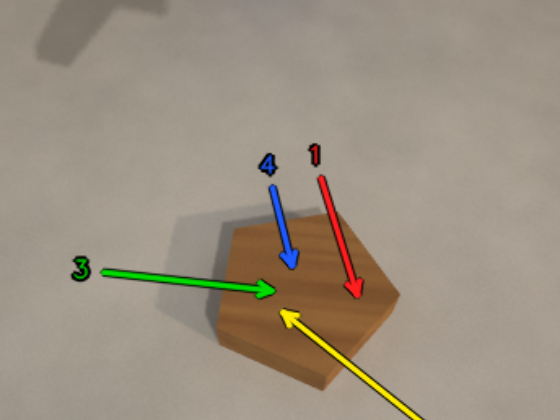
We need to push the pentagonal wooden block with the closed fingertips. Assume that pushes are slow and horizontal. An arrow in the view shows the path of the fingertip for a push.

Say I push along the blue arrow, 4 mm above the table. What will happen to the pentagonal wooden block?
It slides along with almost no turn.
